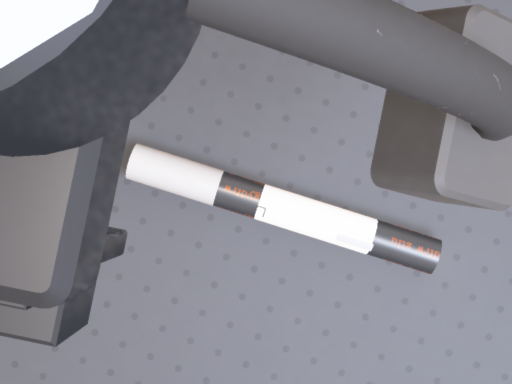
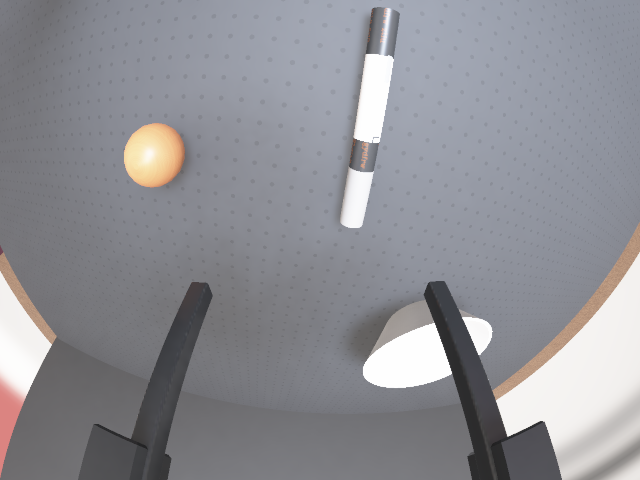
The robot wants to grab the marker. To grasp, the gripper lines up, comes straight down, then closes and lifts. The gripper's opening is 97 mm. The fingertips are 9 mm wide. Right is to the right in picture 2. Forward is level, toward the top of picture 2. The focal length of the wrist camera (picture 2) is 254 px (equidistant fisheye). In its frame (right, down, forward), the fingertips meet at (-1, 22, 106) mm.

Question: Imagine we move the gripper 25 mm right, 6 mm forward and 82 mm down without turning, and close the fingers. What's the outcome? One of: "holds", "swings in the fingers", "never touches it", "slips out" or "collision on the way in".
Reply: holds

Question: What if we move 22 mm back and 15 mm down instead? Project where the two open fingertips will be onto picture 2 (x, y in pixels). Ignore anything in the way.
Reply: (229, 297) and (406, 297)

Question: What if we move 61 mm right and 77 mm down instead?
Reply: (335, 207) and (462, 210)

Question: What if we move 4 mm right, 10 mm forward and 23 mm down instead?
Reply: (226, 241) and (422, 240)

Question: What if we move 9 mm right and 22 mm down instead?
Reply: (239, 259) and (427, 258)

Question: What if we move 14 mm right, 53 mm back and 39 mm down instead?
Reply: (268, 303) and (407, 301)

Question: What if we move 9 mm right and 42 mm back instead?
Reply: (246, 341) and (418, 338)

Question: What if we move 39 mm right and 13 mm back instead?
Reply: (297, 311) and (481, 300)

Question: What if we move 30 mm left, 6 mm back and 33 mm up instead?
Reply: (136, 347) and (371, 366)
